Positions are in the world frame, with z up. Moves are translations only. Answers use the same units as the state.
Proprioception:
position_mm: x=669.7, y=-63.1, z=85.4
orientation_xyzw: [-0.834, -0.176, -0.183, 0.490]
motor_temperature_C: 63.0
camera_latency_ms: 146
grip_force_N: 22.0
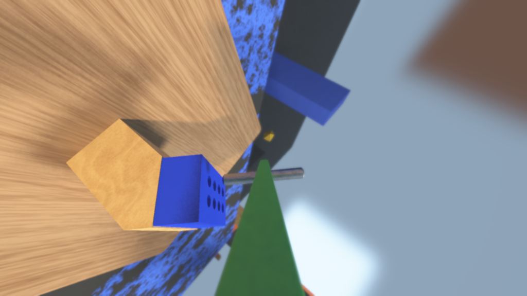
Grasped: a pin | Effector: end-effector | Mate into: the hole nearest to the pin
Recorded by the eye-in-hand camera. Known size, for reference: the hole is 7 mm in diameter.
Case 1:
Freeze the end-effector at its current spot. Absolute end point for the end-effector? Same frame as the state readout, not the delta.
x=669.7, y=-63.1, z=85.4
